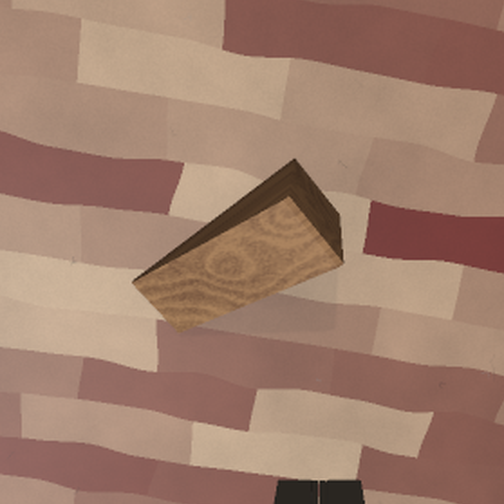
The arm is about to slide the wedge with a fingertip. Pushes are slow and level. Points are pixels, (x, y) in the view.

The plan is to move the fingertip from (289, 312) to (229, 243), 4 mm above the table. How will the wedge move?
It slides, and turns clockwise by about 35° (seen from above).
